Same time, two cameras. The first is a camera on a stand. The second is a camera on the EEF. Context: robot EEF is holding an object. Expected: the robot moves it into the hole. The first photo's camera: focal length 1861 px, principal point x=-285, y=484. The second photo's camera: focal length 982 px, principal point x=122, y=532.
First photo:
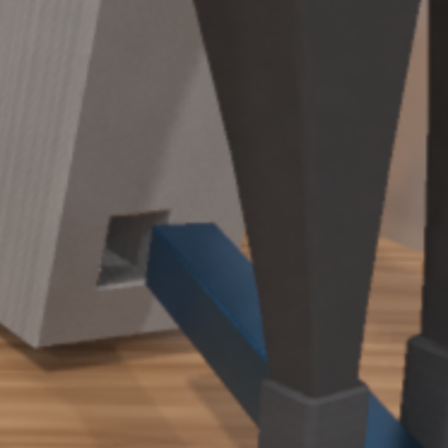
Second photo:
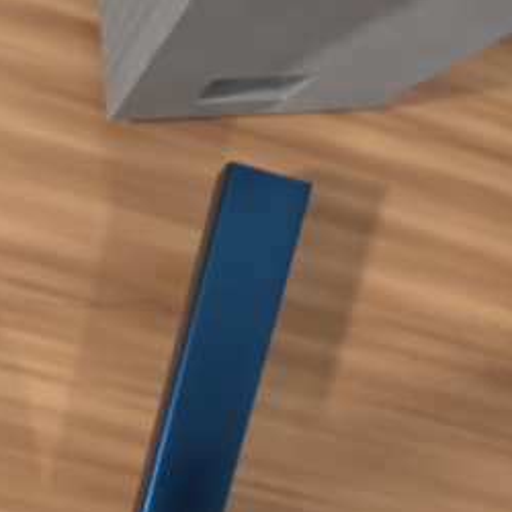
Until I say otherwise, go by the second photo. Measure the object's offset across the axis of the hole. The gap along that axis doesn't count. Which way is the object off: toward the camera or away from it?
Toward the camera, 3 mm.
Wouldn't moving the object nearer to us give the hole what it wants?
No
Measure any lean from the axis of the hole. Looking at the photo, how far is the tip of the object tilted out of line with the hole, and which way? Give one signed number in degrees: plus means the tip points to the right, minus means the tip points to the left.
18°
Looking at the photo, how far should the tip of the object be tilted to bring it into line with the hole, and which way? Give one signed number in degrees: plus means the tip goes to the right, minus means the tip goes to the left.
-18°
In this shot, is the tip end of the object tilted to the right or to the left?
It's tilted to the right.
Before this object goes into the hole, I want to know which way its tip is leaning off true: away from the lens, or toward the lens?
Away from the lens
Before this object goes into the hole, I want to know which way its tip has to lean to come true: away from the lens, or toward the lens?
Toward the lens
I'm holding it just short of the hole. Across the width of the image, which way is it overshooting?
To the right.
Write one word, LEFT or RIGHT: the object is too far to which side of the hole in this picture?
RIGHT
